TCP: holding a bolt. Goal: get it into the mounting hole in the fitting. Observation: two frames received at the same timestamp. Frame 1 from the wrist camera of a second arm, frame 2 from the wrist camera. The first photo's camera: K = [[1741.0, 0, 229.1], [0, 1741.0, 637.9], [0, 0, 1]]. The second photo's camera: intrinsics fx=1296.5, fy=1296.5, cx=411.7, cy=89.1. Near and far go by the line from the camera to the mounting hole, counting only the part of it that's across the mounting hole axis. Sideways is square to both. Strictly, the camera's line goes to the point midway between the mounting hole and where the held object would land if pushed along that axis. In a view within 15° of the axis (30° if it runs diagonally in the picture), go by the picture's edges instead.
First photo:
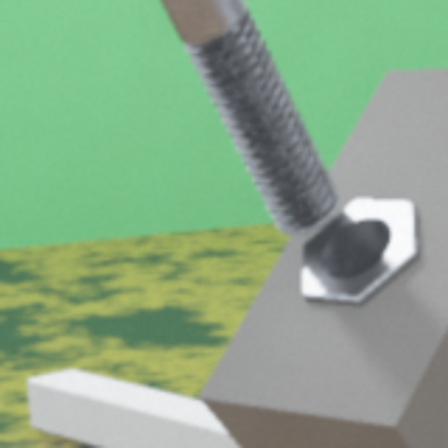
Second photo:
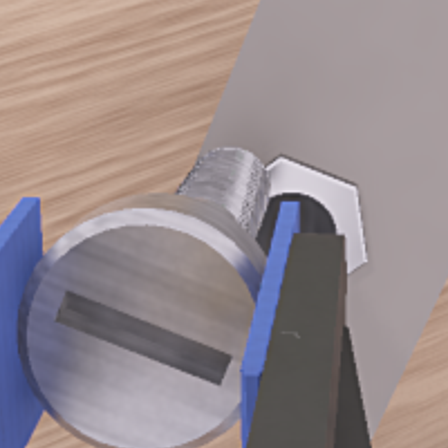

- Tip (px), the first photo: [309, 214]
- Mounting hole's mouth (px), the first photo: [356, 247]
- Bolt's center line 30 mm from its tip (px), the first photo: [234, 63]
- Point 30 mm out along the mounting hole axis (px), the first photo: [270, 117]
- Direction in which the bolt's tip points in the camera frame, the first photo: [0.43, 0.64, 0.64]
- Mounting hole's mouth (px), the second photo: [292, 234]
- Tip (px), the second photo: [230, 186]
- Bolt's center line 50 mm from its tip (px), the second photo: [179, 275]
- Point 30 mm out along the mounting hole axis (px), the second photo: [270, 325]
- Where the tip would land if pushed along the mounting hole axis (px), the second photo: [232, 180]
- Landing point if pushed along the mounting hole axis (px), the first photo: [316, 224]
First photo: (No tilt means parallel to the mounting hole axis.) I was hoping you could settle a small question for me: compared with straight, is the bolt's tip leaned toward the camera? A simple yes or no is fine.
Yes
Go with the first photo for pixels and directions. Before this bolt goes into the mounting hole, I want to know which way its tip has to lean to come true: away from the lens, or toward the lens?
Away from the lens
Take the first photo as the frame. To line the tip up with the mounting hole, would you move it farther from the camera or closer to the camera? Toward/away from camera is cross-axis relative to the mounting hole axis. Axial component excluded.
Closer
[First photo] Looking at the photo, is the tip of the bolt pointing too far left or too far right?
It's pointing too far left.
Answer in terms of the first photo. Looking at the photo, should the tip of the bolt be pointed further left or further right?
It should be pointed further right.
